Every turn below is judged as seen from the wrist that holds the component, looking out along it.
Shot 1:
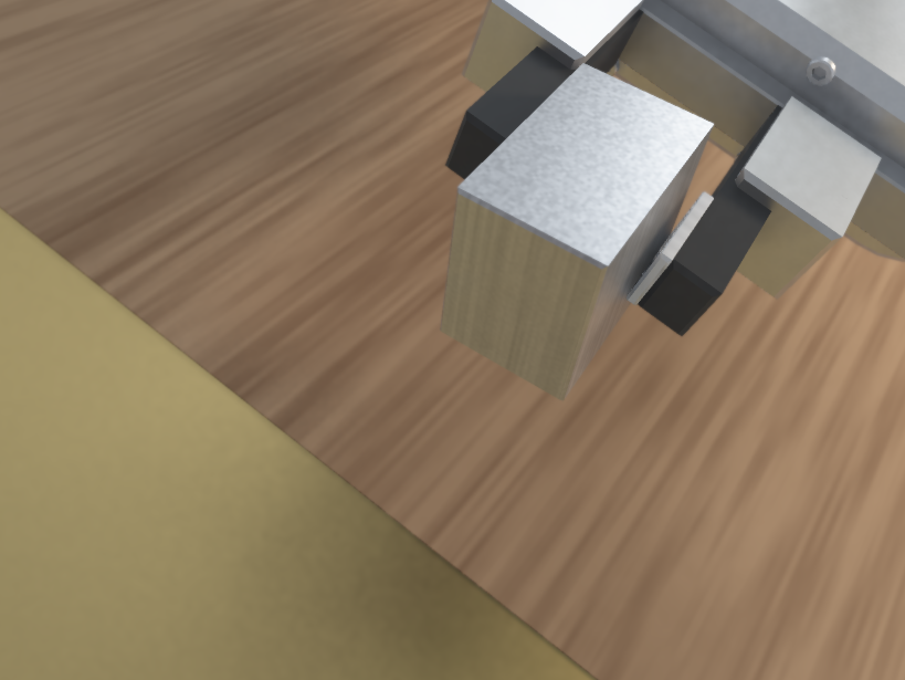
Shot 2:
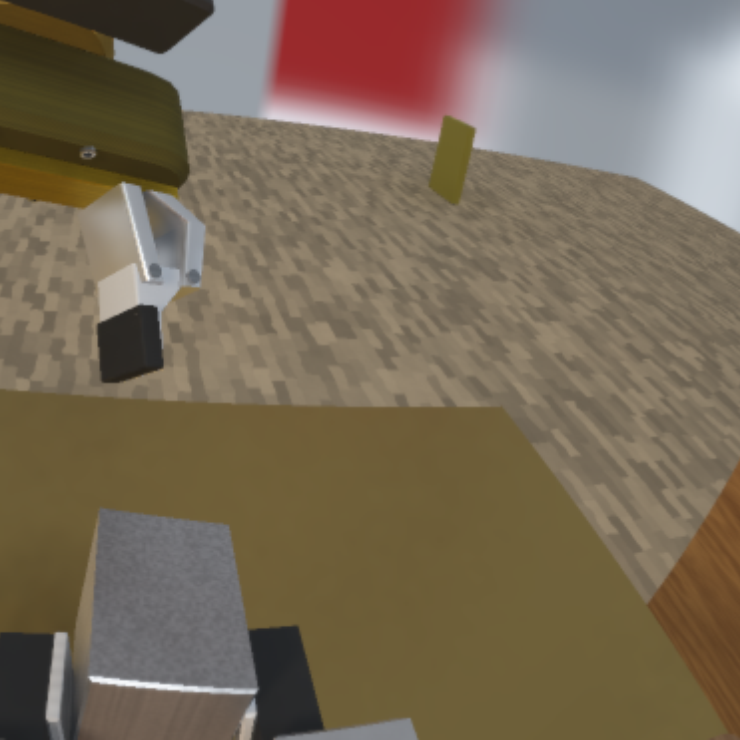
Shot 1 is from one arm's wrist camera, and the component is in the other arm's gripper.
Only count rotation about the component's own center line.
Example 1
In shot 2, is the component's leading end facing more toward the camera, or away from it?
away
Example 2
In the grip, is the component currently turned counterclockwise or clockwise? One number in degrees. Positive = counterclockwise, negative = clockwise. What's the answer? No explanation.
-12
